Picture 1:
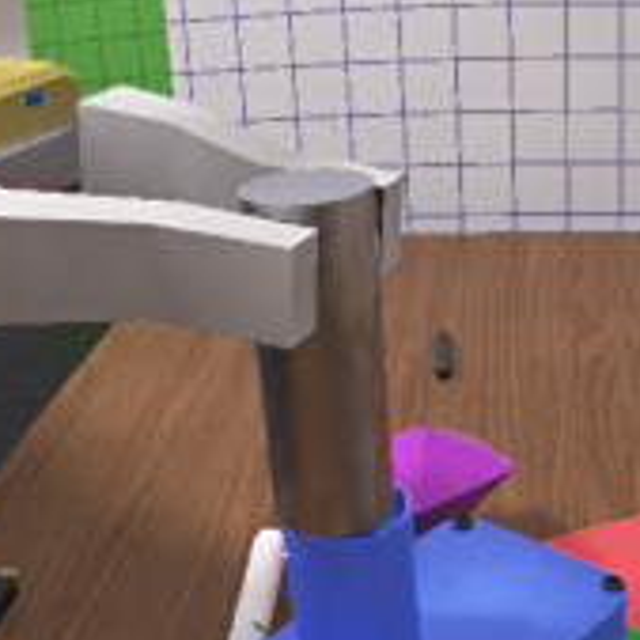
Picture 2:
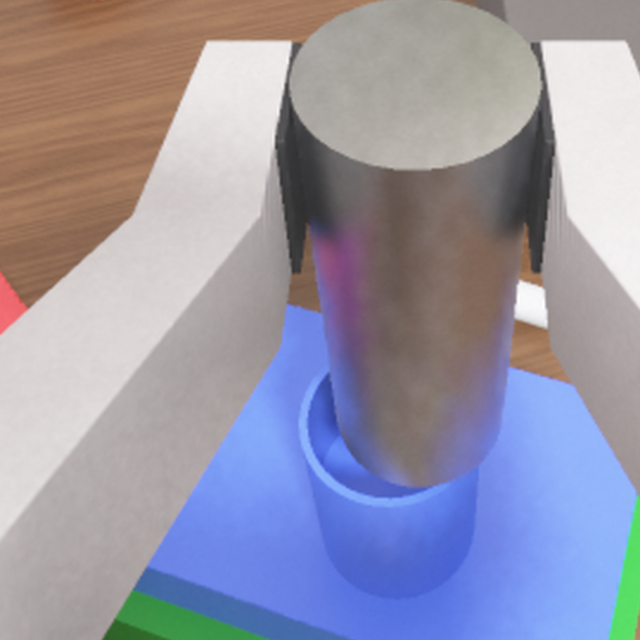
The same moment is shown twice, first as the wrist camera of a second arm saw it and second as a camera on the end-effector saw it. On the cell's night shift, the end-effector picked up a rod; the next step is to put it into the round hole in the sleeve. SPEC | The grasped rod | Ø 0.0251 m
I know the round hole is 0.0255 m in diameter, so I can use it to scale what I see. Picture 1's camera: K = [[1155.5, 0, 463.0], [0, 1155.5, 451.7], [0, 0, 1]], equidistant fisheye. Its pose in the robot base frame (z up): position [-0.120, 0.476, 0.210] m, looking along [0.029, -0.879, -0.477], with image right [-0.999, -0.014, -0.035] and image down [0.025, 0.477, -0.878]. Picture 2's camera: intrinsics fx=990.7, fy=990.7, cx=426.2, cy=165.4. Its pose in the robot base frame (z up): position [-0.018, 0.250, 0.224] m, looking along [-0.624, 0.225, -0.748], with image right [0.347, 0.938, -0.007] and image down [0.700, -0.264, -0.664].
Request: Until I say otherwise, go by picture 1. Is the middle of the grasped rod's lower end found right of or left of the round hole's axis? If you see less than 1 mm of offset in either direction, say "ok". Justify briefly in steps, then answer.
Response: Bottom at [335, 505], round hole at [345, 506]
Gap along the axis ≈ 3.0 mm
Pushed straight in, it lands at [336, 517]
Its miss has a component of 10.2 px left
Scale that way ≈ 4.78 px/mm
Offset = 10.2 / 4.78 = 2.1 mm
So: Left

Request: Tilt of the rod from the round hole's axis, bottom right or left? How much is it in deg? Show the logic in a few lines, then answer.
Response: Bottom at [335, 505]
50 mm back along its center line: [313, 276]
If it were straight, that would be at [312, 275]
The difference has a component of 1.0 px right
At about 5.34 px/mm, that's 1.0 / 5.34 = 0.2 mm
Its top leans asin(0.2 / 50) = 0° that way
So: 0°

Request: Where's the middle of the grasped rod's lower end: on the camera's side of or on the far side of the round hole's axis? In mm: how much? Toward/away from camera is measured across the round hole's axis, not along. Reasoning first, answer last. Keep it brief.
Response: Picture 1: bottom at [335, 505], round hole at [345, 506]
Picture 2: bottom at [419, 407], round hole at [390, 417]
Let g be the gap along the axis, d the offset away from picture 1's camera, and s the offset to the right in picture 1
s ≈ -2.1 mm
In picture 1 it looks 0.6 mm out along the axis: 0.86 g + 0.51 d = 0.6
In picture 2 it looks 4.5 mm across the axis (right is positive): -0.91 d - 0.41 s = 4.5
Solving: g = 3.1 mm, d = -4.0 mm
So: Camera's side, 4.0 mm

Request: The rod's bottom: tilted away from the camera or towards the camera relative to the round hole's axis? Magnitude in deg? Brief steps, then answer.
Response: Bottom at [335, 505]
50 mm back along its center line: [313, 276]
If it were straight, that would be at [312, 275]
The difference has a component of 0.8 px towards the camera
At about 1.76 px/mm, that's 0.8 / 1.76 = 0.5 mm
Its top leans asin(0.5 / 50) = 1° that way, so its bottom points away from the camera
So: Away, 1°
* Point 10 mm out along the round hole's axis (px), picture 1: [341, 465]
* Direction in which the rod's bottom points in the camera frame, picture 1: [0.03, 0.87, 0.48]
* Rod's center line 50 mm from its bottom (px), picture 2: [416, 191]
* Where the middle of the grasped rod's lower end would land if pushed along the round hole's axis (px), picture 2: [420, 416]
